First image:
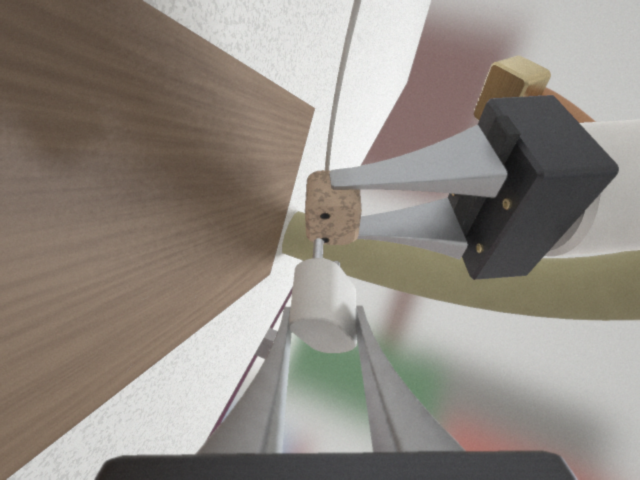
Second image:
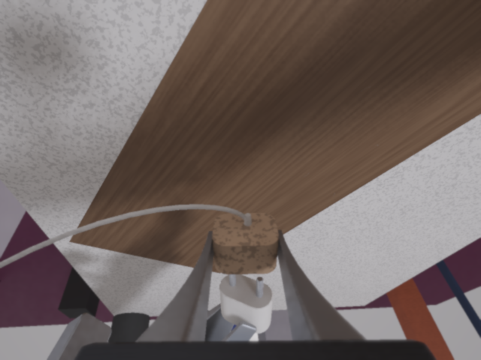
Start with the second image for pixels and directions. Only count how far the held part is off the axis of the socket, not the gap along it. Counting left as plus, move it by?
-1.5 mm
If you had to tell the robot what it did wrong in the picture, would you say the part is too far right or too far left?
I'd say it's too far left.
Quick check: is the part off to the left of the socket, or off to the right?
It's off to the left.
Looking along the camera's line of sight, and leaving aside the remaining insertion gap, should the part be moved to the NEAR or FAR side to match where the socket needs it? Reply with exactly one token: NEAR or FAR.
FAR
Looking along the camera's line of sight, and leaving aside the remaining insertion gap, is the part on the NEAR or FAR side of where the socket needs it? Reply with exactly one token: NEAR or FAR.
NEAR
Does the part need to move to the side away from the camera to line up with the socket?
Yes
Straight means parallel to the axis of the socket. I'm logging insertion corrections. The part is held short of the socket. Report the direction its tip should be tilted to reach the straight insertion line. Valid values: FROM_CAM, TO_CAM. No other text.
FROM_CAM
